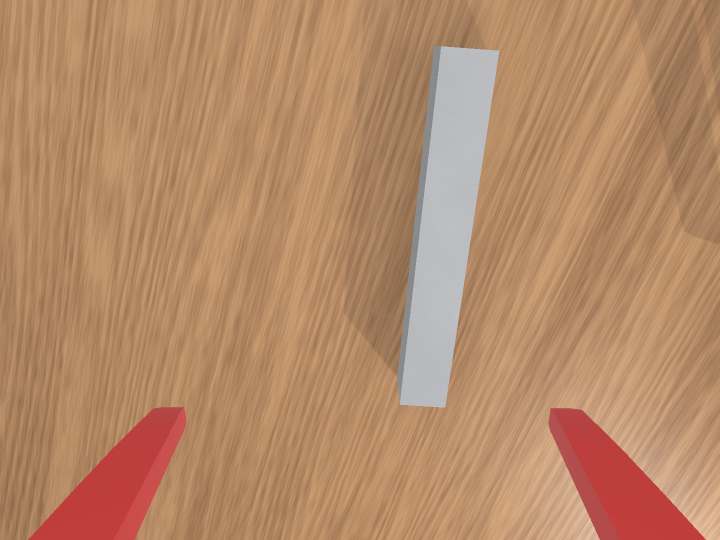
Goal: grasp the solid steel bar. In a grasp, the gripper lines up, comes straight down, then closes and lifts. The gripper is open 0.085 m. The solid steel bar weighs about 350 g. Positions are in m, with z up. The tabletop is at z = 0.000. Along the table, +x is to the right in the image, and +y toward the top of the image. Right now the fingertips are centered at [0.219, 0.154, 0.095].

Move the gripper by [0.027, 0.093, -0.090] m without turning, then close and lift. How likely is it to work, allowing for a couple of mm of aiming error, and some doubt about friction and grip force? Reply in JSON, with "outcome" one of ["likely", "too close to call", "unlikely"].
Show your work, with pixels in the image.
Open fingertips: [320, 3] and [587, 1]
Their height above the table: 0.005 m
Way in: clear.
Between the pads: nothing. They close 0.010 m to the side of it.
Answer: {"outcome": "unlikely"}

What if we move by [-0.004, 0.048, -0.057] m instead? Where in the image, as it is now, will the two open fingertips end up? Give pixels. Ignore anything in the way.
[210, 161] and [497, 161]

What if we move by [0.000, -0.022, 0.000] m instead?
[195, 487] and [538, 488]

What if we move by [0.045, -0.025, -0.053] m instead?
[373, 381] and [628, 382]

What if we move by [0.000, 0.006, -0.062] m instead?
[238, 285] and [495, 285]
